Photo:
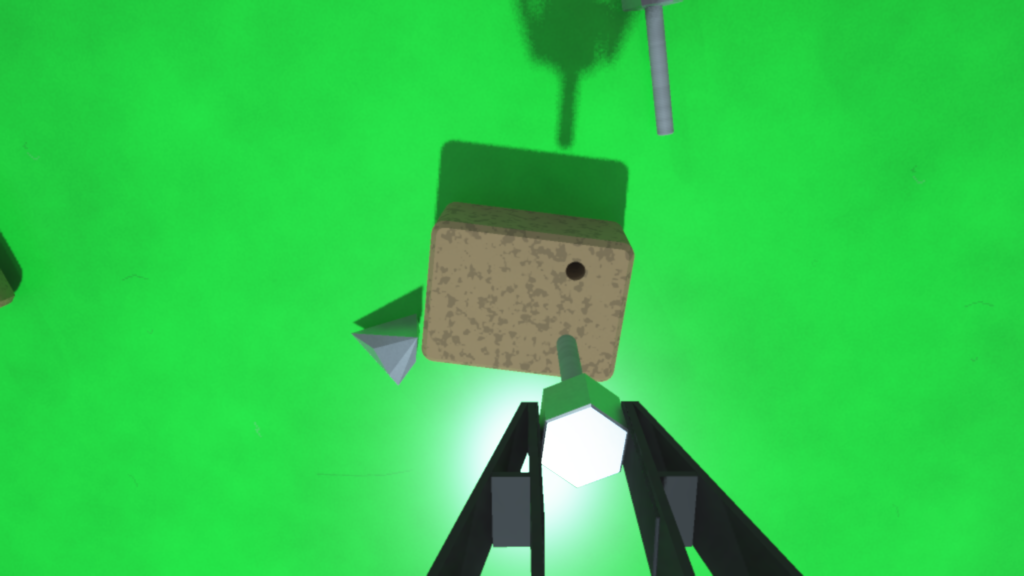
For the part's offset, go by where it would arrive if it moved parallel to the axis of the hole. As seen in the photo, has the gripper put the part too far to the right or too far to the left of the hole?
It has put it too far to the left.
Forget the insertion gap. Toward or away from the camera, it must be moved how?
Toward the camera
